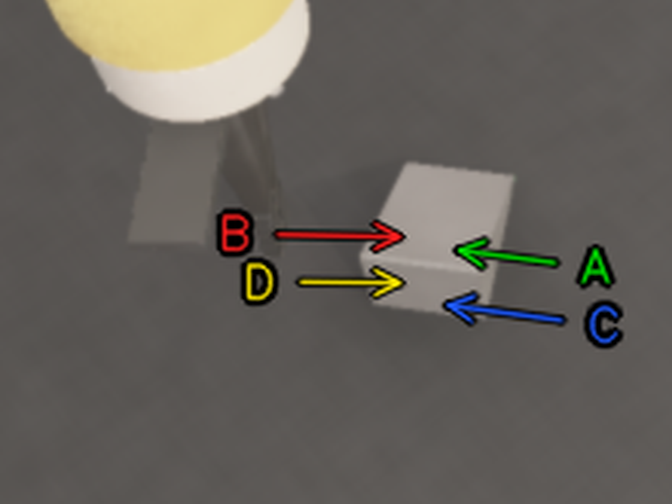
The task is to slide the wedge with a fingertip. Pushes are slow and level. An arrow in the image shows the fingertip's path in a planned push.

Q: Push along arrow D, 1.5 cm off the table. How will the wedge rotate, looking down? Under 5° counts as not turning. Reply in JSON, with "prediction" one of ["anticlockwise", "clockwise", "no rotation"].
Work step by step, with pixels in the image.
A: The push goes from (300, 281) to (399, 283).
In the image, it goes mostly right.
The center of mass is at (437, 244).
The push's line passes below the center of mass.
Pushing right, below the center of mass, turns it counterclockwise.
Answer: {"prediction": "anticlockwise"}
